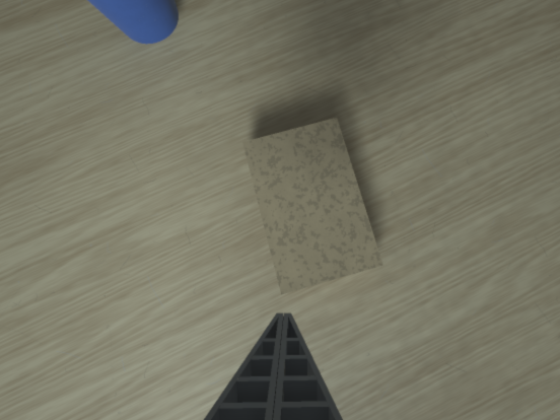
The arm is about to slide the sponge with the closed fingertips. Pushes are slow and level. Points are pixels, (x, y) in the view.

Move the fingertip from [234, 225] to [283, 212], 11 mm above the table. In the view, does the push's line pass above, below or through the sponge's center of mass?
Through it

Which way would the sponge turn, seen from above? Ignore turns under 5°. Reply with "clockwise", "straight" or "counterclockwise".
straight
